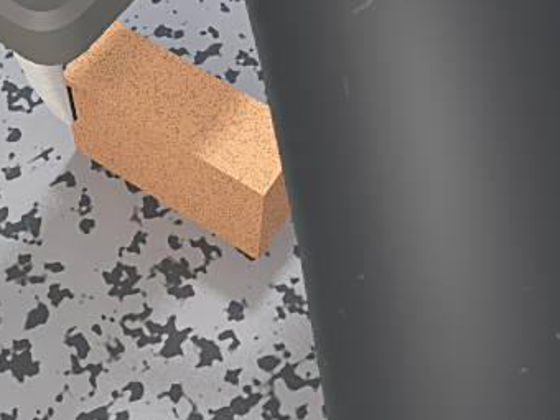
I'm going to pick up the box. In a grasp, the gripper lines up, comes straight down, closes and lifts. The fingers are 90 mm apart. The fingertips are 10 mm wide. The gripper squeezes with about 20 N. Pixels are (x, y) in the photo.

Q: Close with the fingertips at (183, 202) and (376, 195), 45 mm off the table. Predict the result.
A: It slips out as the fingers close.
